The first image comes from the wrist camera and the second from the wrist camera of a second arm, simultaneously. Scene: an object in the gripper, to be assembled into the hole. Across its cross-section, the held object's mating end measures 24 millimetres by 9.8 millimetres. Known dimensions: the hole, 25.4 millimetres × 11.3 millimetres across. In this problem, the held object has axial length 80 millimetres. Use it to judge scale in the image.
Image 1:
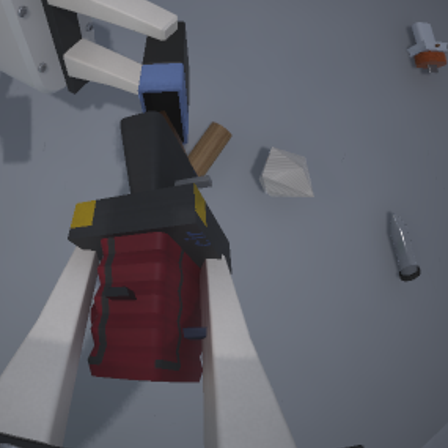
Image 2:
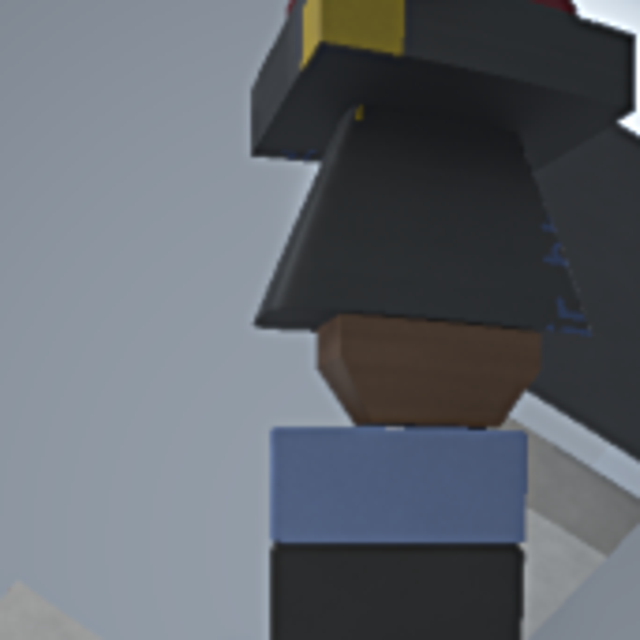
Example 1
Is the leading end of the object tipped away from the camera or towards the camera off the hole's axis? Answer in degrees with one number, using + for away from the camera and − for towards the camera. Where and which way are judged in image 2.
-1

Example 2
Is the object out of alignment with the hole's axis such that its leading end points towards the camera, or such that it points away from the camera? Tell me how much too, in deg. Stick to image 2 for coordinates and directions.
Towards, 1 degree

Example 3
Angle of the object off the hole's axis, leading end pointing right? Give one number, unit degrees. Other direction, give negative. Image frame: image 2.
0

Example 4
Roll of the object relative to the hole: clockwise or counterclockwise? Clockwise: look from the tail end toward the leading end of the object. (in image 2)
Counterclockwise

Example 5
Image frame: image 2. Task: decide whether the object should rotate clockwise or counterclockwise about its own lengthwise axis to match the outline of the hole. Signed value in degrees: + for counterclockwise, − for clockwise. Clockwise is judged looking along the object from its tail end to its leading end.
-15

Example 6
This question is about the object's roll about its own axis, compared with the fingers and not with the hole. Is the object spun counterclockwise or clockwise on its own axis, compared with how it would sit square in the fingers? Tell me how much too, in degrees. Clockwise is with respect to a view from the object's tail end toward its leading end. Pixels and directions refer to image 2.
Counterclockwise, 25 degrees
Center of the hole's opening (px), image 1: (164, 119)
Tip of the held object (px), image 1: (164, 127)
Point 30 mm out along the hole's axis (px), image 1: (158, 197)
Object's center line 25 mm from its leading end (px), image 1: (161, 190)
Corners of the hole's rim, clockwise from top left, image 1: (142, 92), (178, 91), (184, 142), (153, 143)
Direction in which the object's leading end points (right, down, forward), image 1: [0.05, -0.86, 0.50]
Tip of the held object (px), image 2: (427, 426)
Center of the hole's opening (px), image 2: (395, 430)
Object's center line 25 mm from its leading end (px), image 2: (429, 217)
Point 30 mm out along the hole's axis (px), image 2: (400, 180)
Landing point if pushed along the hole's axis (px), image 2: (427, 430)
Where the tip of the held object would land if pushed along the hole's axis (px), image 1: (164, 126)

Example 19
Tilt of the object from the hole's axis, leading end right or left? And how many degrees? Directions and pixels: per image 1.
Left, 1 degree

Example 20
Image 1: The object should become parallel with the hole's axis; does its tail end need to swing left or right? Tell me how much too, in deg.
Left, 1 degree
